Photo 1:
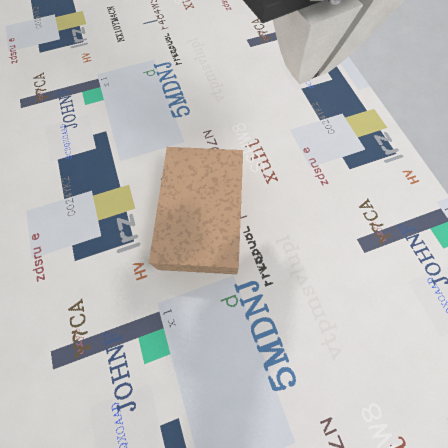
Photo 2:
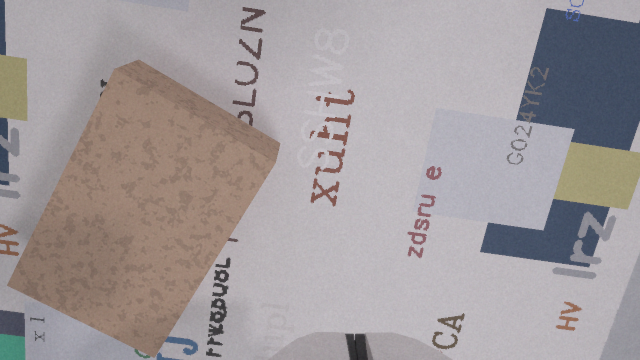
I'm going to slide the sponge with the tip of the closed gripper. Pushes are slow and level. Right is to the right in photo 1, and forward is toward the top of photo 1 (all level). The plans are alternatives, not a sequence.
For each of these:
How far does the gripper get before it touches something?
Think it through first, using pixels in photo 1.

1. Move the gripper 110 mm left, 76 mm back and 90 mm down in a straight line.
Path of the gripper's tip: (309, 74) to (147, 246)
Height above the table: 111 mm to 21 mm
After 148 mm, a finger hits the sponge at (158, 231).
Answer: About 148 mm

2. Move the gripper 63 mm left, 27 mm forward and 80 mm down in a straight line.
Path of the gripper's tip: (309, 74) to (208, 130)
Height above the table: 111 mm to 31 mm
Nothing is in the way.
Answer: All the way

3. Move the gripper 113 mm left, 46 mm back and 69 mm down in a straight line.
Path of the gripper's tip: (309, 74) to (139, 200)
Height above the table: 111 mm to 43 mm
Nothing is in the way.
Answer: All the way

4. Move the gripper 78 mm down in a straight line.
Path of the gripper's tip: (309, 74) to (282, 154)
Height above the table: 111 mm to 33 mm
Nothing is in the way.
Answer: All the way
